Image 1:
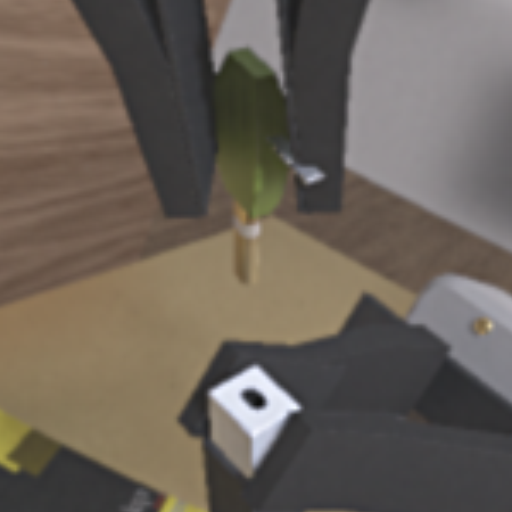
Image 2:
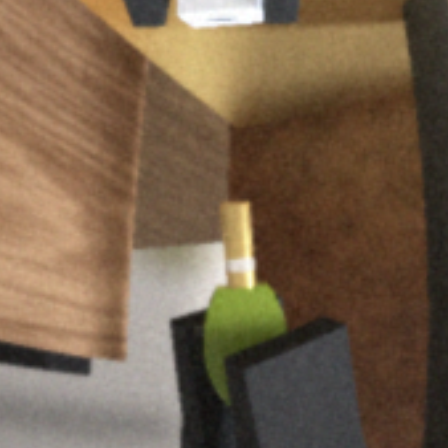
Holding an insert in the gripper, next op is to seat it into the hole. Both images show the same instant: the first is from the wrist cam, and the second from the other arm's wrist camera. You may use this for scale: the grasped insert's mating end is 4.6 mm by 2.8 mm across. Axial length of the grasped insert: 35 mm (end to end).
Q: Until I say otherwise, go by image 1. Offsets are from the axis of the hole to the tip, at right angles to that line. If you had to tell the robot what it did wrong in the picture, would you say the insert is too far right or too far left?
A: I'd say it's too far left.
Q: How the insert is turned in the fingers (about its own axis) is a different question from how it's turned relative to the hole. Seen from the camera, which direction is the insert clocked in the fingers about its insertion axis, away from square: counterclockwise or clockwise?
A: counterclockwise
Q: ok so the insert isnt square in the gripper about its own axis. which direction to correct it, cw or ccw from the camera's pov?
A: cw
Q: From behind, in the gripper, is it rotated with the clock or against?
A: against
